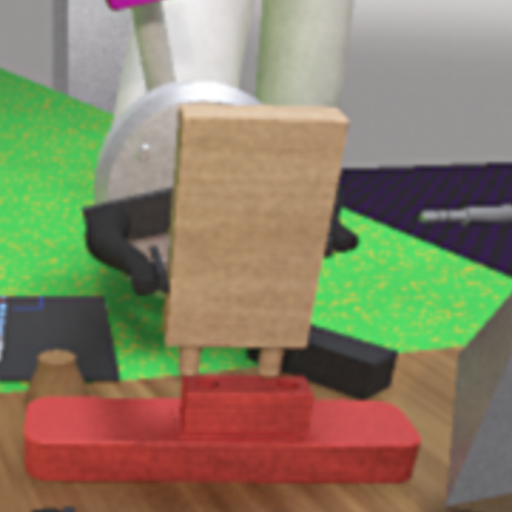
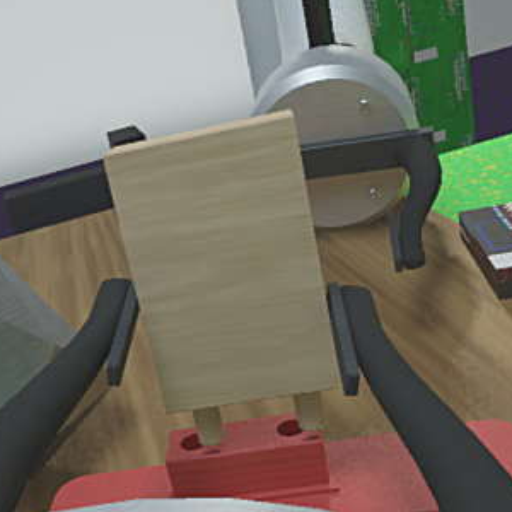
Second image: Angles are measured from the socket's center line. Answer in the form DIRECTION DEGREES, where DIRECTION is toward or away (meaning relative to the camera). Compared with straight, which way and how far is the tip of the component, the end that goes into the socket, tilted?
toward 6
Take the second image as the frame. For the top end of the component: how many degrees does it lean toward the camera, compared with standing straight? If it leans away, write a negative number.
-6°
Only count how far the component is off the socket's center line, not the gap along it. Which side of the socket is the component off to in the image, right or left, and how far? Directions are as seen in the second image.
Right, 4.7 mm
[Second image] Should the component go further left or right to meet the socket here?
left
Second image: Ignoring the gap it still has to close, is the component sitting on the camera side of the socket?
Yes
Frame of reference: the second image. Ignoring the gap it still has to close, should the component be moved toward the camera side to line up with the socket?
No
